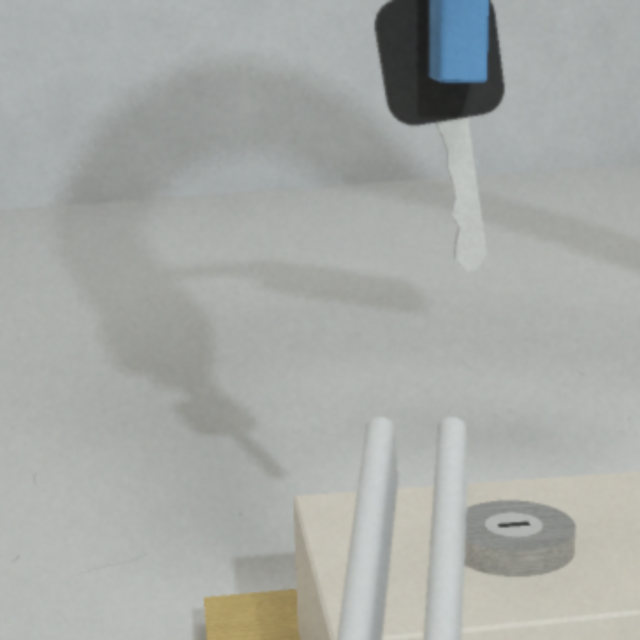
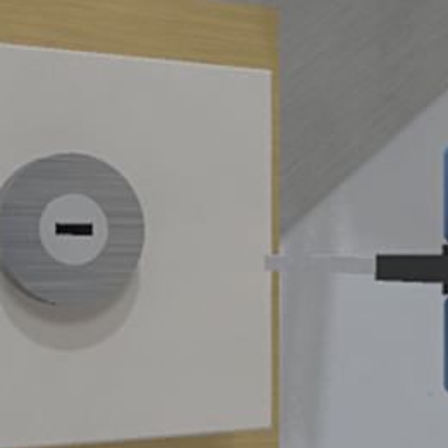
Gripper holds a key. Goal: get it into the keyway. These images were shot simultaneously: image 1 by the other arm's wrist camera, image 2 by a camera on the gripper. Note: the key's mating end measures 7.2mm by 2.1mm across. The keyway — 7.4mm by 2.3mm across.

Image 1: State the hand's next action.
Tilt the key's rear end 9° to the right, pivoting on its tip. Shift the key 11.0 mm to the right and 3.7 mm nearer to the camera. Then guide it straight in.
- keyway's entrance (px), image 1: [513, 524]
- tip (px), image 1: [471, 269]
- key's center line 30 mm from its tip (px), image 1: [450, 125]
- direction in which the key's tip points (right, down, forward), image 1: [0.13, 0.91, 0.39]
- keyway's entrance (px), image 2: [74, 229]
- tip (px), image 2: [271, 262]
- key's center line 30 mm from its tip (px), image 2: [421, 266]
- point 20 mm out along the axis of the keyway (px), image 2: [113, 225]
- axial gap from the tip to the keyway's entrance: 57.3 mm
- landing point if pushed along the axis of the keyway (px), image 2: [122, 264]
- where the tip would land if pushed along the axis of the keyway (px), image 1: [466, 516]
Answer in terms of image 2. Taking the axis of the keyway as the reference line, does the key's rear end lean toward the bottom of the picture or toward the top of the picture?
down
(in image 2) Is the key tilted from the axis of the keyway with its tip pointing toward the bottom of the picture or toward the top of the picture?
up
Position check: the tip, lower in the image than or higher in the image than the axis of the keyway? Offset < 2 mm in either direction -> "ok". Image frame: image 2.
lower
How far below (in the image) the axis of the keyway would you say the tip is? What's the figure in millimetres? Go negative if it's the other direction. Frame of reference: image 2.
6.9
